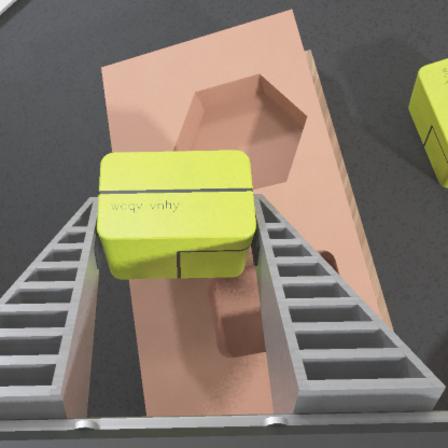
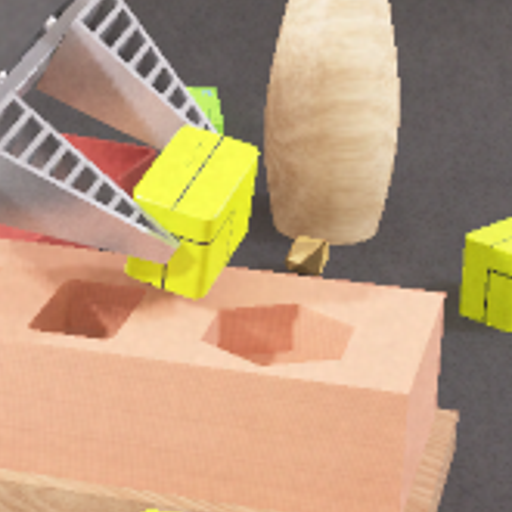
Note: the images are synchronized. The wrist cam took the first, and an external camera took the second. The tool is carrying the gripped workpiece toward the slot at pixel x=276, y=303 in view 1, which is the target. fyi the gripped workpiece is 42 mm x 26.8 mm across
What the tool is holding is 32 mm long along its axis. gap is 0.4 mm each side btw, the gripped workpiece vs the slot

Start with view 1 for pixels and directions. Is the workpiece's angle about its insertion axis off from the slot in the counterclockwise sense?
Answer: No.
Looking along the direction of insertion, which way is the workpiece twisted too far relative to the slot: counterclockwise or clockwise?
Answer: clockwise
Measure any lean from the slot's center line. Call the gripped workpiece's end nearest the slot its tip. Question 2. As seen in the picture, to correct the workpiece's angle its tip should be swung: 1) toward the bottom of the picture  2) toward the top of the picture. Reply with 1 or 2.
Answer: 2
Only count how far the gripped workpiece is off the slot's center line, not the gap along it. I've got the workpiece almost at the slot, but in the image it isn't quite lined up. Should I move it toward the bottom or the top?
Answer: bottom
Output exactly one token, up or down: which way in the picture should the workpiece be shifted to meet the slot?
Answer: down
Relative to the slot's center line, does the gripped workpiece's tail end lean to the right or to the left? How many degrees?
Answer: Right, 14.9°
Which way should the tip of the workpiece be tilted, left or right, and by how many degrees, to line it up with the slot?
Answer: Right, 14.9 degrees
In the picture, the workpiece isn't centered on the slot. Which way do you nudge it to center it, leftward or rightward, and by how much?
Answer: Rightward, 29.4 mm
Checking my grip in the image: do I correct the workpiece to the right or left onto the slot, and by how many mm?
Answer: Right, 29.4 mm
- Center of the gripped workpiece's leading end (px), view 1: [176, 238]
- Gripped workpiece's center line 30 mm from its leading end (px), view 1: [175, 195]
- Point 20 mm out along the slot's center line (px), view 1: [269, 297]
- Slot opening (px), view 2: [88, 308]
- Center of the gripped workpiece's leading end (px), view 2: [187, 250]
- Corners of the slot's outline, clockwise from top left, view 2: [67, 278], [149, 288], [111, 340], [24, 329]
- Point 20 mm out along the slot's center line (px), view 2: [89, 248]
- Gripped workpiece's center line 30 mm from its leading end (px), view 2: [196, 176]
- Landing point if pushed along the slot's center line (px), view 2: [185, 288]
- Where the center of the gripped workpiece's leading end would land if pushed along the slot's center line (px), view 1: [186, 246]
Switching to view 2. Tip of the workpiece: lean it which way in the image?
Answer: Right
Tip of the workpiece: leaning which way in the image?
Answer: Left
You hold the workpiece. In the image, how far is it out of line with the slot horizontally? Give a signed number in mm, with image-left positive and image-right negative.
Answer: -30.5 mm
